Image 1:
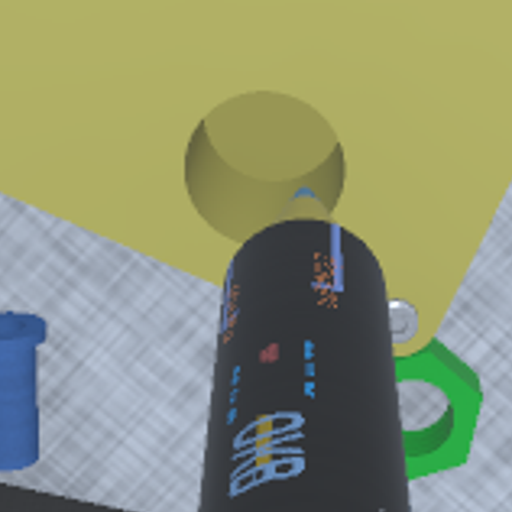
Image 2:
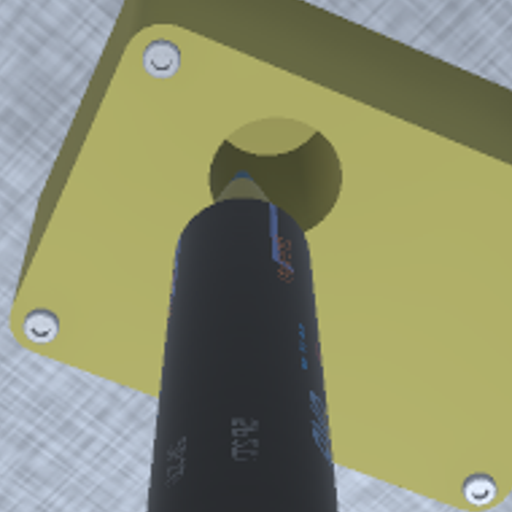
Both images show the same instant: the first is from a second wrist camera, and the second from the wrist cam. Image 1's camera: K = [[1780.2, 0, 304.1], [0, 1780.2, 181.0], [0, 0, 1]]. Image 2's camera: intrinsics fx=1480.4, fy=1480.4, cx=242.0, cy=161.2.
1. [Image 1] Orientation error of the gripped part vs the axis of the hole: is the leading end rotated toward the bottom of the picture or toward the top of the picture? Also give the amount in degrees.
4.3 degrees up
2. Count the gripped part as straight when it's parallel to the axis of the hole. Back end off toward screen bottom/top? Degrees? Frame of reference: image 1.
Toward screen bottom, 4.3°
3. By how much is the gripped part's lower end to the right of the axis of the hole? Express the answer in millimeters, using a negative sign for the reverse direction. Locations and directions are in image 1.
5.2
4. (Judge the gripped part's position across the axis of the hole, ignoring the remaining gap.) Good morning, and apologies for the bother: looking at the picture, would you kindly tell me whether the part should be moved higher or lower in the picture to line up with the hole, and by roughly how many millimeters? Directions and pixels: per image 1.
Higher, by 2.1 mm
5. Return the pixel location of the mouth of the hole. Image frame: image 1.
(264, 170)
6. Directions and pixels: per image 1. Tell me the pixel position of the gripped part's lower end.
(304, 193)
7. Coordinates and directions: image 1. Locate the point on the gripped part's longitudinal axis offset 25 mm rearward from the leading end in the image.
(304, 267)
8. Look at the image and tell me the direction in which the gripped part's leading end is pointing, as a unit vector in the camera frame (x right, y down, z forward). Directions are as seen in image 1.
[0.00, -0.33, 0.94]
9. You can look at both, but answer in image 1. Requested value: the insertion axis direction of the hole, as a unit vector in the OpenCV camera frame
[0.02, -0.26, 0.97]
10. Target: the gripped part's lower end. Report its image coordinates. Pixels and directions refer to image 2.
(242, 176)
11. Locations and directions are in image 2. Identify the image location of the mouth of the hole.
(275, 179)
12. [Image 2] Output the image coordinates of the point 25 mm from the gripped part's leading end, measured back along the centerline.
(242, 238)
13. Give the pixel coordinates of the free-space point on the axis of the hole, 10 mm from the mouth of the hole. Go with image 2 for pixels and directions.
(278, 206)
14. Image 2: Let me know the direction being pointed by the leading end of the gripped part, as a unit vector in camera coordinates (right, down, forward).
[0.00, -0.33, 0.94]
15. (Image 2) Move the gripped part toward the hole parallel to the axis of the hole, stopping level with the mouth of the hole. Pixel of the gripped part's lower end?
(242, 166)
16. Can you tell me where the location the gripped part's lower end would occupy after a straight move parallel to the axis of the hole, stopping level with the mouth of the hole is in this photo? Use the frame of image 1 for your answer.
(305, 186)
